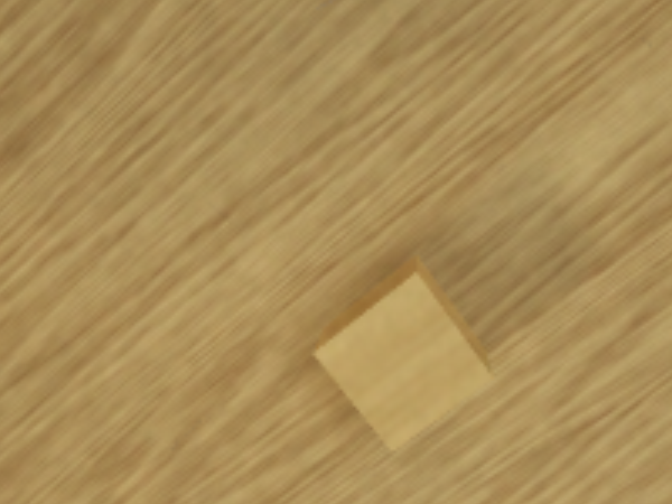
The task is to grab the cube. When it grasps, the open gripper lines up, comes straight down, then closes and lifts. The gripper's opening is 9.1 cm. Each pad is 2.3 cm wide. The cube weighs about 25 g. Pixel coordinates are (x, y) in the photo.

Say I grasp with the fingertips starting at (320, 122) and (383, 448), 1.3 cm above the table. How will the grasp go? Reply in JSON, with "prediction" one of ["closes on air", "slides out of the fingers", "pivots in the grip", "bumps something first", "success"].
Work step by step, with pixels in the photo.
Way in: clear.
The fingers overlap it by 2.2 cm from their tips.
Width at the pads: 3.8 cm
Once gripped, the pads press on it about 5° from head-on.
Weight: about 25 g
Center of mass: (404, 351), 1.1 cm horizontally from the middle of where it's gripped
The pads can hold that.
Answer: {"prediction": "success"}
